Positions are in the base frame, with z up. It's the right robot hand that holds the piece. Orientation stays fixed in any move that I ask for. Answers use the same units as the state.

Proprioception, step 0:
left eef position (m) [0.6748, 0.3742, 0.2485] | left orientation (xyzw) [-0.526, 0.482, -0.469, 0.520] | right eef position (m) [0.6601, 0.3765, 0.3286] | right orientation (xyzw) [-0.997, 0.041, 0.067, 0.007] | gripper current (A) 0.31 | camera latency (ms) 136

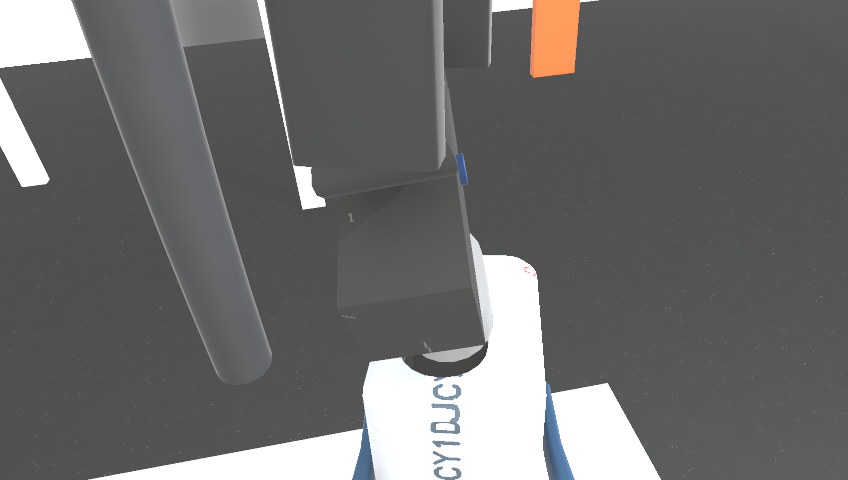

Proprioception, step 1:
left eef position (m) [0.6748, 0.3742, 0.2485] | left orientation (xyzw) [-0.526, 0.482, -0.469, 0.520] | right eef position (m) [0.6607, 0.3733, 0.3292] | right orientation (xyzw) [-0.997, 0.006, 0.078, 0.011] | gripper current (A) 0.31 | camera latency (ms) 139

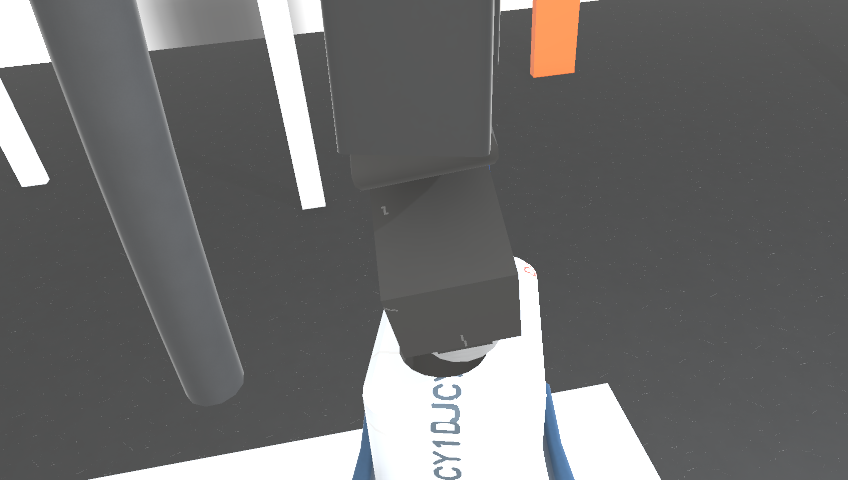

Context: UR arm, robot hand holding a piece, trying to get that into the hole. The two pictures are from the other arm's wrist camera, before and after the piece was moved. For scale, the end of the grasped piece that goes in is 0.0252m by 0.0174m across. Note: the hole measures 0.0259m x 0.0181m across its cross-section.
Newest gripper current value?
0.31 A

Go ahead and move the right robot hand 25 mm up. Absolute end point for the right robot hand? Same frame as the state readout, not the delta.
[0.6607, 0.3733, 0.3542]
